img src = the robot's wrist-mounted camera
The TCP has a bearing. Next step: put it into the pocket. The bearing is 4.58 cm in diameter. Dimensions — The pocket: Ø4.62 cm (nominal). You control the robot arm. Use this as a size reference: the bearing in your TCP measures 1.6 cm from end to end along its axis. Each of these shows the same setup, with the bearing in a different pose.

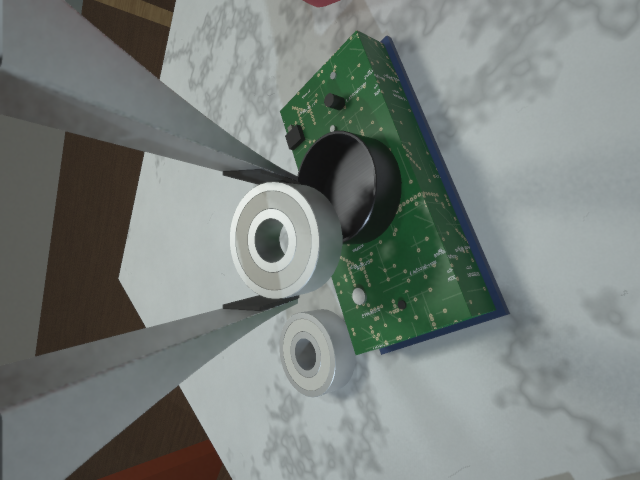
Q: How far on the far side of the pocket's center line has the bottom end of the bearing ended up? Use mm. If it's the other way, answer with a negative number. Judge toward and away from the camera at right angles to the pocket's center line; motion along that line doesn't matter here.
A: 5
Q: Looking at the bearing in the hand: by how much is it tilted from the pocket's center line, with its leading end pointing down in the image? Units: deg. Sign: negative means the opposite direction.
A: -1
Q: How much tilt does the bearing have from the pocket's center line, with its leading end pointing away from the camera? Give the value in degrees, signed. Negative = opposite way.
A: 12
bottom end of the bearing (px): [295, 239]
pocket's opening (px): [331, 187]

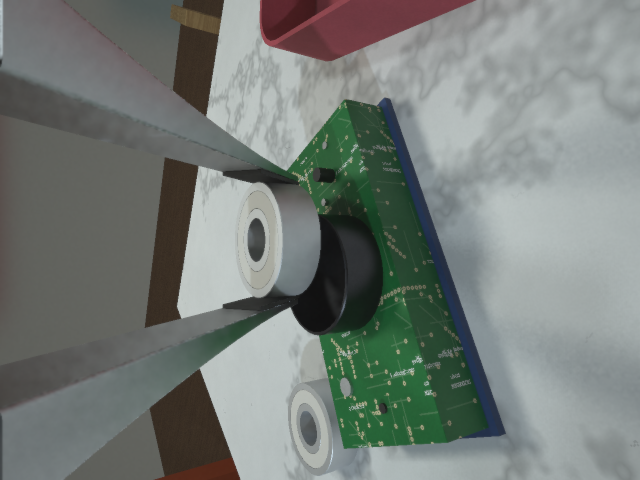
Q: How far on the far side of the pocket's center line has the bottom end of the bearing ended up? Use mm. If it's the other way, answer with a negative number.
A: 8
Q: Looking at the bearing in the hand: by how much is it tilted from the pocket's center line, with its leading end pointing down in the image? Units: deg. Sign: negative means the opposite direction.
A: 0
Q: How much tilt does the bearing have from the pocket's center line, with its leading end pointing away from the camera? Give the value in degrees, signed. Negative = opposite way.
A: 0
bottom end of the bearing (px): [291, 239]
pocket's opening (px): [311, 274]

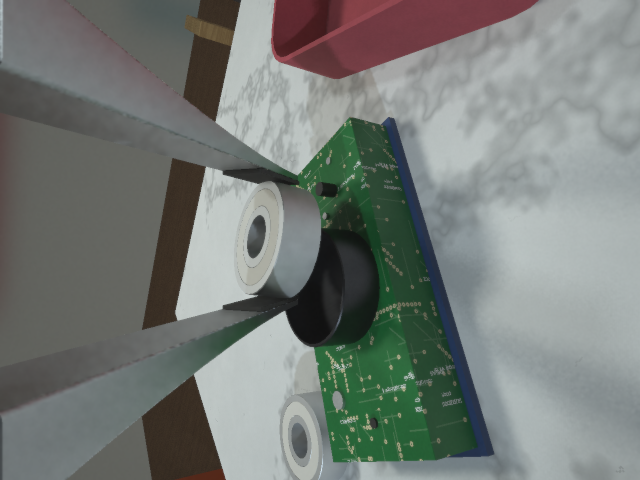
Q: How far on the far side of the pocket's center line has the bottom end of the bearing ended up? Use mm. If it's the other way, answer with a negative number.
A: 5
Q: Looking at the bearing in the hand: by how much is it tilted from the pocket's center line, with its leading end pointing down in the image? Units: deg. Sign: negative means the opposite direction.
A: 7
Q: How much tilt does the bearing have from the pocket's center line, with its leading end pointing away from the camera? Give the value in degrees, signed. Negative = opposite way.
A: 0
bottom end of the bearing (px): [290, 243]
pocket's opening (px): [309, 286]
